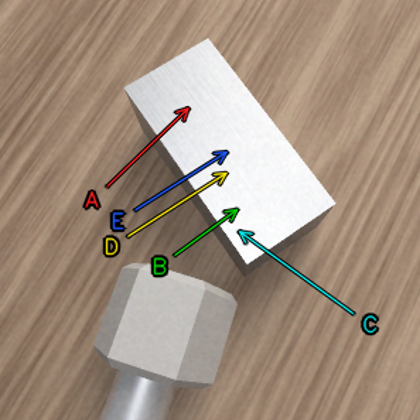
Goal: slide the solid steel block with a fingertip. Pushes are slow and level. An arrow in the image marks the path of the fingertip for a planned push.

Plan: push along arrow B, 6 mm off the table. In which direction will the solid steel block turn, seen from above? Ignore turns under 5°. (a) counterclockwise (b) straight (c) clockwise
a
